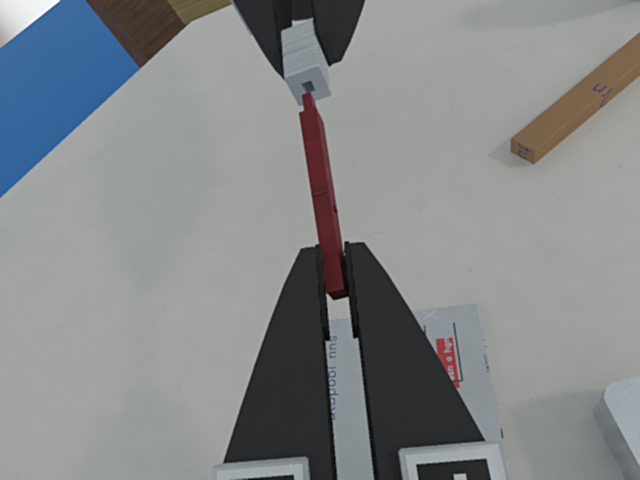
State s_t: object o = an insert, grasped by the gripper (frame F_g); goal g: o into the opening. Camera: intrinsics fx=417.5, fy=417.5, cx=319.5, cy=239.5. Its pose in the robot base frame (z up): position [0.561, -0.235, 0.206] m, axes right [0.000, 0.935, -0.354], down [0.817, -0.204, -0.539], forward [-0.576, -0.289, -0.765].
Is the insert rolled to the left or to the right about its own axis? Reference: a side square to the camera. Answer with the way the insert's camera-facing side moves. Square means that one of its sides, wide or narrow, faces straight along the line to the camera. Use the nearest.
left

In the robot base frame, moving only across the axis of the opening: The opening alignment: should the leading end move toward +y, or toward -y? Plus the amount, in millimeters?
0.0 mm

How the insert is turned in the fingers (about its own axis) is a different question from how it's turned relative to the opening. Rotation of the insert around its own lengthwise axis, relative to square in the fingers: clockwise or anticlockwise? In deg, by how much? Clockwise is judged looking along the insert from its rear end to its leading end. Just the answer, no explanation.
anticlockwise, 15.3 degrees

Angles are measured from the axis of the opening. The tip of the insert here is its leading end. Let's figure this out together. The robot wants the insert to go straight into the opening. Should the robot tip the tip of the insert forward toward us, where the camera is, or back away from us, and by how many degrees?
Forward toward us, 3.1 degrees.

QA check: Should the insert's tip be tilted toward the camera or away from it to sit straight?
The tip should be tilted 3.1° toward the camera.

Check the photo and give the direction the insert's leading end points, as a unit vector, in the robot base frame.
[-0.99, -0.08, 0.12]

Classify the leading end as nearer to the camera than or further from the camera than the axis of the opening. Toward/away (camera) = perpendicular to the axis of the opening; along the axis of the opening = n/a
nearer

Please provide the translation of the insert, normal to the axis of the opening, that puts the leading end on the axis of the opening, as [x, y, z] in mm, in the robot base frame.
[-0.3, 0.0, -1.6]
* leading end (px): (308, 97)
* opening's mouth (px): (308, 87)
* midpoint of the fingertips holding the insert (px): (333, 254)
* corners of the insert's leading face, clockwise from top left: (301, 94), (310, 91), (315, 101), (306, 104)
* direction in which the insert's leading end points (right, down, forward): [-0.12, -0.85, 0.51]
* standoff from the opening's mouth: 6.3 mm
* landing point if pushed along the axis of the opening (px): (306, 83)
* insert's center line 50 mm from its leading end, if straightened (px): (323, 236)
